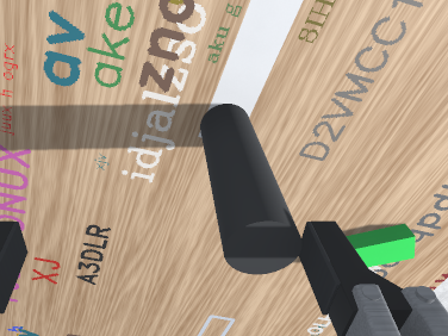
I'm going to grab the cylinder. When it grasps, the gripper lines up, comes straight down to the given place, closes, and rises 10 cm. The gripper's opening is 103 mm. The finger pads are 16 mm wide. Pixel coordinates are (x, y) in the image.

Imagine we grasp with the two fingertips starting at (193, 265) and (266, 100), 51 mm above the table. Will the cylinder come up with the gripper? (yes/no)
yes
